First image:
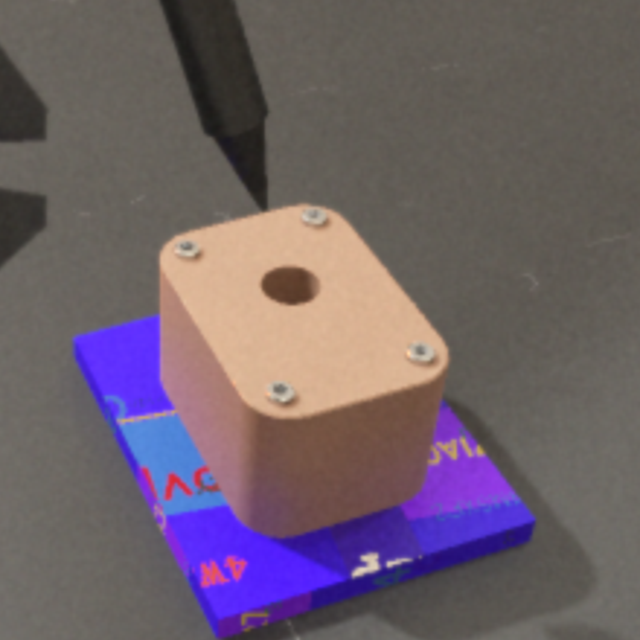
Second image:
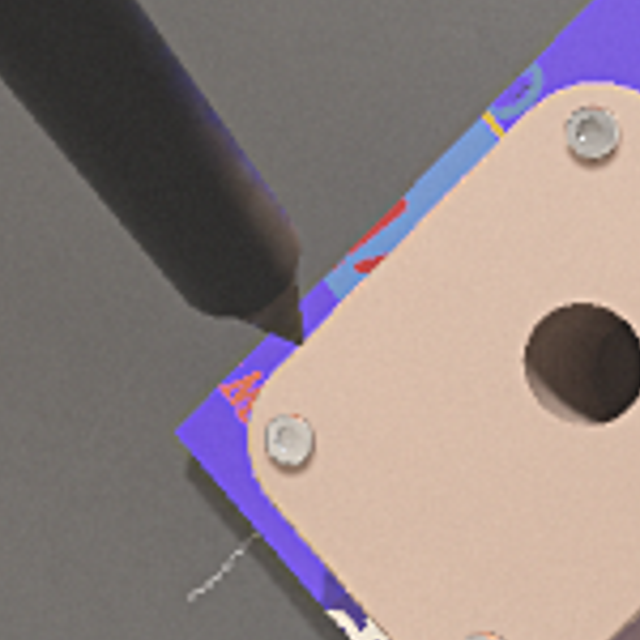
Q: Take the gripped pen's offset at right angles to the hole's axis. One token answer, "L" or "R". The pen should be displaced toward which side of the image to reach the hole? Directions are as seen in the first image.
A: R

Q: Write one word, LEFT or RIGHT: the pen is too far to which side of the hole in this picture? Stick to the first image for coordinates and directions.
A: LEFT

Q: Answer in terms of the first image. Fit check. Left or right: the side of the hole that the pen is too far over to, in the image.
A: Left

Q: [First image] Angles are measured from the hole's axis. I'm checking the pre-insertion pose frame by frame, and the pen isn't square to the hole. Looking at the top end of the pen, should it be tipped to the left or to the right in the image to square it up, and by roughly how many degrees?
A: To the right, about 19°

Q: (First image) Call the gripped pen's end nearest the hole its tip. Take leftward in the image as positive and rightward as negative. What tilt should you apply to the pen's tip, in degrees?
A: 19°

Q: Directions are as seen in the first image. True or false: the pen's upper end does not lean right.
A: true

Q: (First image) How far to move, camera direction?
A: 14.7 mm away from the camera.

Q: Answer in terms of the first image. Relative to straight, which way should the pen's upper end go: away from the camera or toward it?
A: Its upper end should go toward the camera.

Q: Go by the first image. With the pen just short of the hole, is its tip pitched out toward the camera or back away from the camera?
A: Out toward the camera
